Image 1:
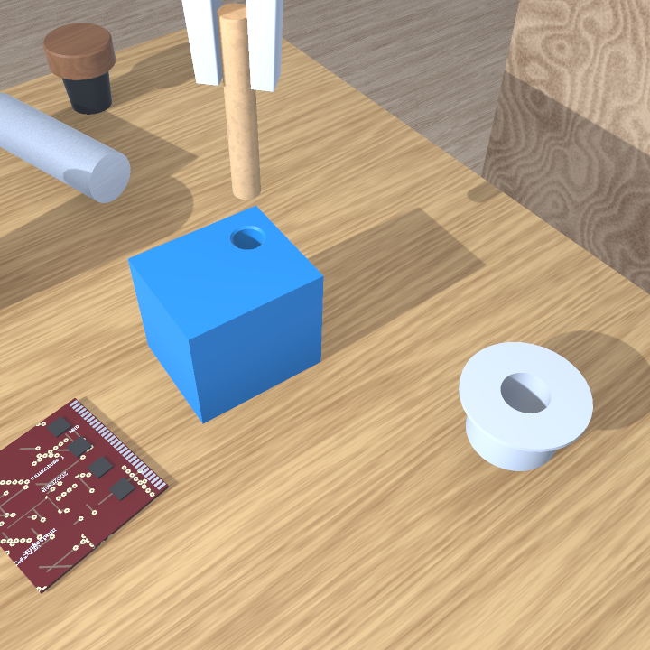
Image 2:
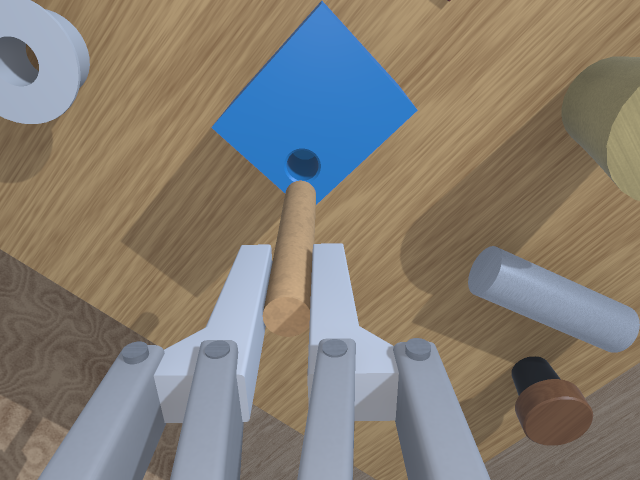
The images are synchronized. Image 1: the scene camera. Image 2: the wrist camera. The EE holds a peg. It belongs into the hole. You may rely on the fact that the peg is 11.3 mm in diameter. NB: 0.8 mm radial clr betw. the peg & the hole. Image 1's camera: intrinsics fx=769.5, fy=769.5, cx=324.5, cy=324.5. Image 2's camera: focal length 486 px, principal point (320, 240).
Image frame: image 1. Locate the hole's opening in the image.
(247, 237)
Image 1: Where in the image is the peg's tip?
(246, 190)
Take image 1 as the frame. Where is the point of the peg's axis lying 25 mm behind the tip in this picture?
(243, 137)
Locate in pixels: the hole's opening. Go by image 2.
(302, 166)
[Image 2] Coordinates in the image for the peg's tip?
(300, 195)
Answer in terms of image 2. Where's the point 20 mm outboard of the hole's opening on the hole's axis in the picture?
(300, 184)
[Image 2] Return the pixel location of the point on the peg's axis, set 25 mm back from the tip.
(297, 224)
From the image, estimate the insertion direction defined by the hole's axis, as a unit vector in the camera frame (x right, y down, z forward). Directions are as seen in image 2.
[0.01, -0.46, 0.89]
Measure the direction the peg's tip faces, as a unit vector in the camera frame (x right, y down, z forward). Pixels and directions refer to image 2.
[0.01, -0.46, 0.89]
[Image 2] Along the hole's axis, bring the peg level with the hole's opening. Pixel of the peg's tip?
(303, 174)
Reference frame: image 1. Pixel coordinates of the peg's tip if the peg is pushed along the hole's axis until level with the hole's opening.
(249, 231)
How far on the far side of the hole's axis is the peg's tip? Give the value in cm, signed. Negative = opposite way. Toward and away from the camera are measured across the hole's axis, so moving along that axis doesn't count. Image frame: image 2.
0.3
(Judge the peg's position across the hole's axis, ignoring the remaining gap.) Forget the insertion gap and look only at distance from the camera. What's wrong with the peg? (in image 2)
Too far from the camera.
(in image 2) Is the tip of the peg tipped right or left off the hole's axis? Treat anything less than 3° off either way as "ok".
ok
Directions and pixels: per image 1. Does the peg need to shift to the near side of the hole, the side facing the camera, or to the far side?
near
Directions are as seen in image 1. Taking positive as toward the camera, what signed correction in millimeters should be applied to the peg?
+3 mm
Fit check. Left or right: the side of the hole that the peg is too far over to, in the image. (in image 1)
Right
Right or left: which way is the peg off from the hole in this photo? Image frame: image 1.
It's off to the right.
